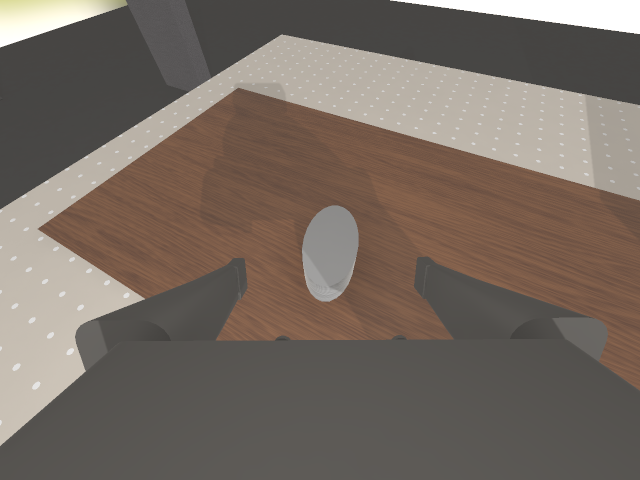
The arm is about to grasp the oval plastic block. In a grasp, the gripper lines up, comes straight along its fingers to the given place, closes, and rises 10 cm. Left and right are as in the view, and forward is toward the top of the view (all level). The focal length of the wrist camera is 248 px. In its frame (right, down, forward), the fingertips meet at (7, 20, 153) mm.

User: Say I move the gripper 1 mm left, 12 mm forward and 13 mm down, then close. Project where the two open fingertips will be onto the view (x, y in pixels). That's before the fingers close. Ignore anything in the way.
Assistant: (253, 265) and (404, 264)

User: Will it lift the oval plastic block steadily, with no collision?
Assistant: No
